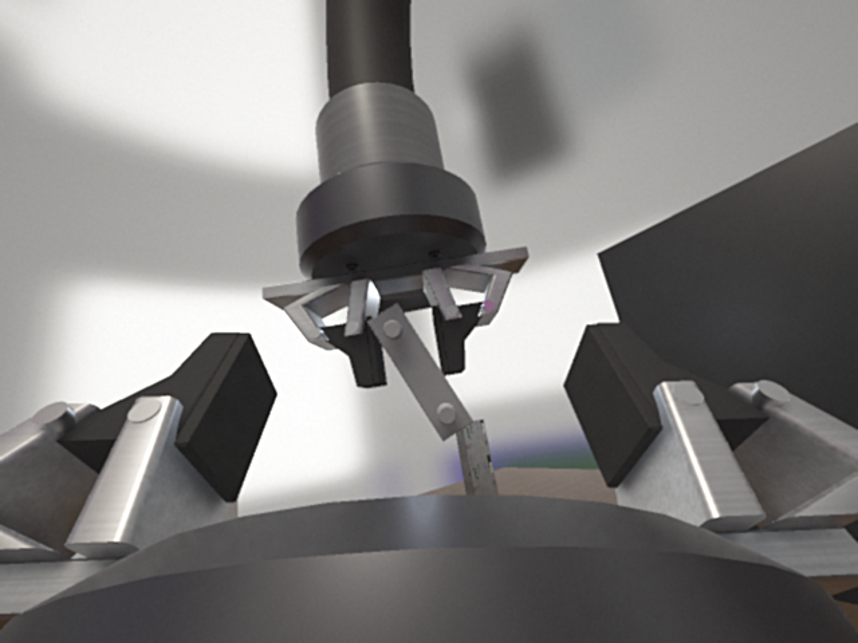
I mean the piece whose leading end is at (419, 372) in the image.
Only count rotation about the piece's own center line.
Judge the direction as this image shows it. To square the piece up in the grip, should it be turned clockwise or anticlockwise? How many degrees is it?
Clockwise, 24°

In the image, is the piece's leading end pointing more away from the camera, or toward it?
Toward

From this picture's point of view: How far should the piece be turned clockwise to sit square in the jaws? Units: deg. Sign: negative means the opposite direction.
+24
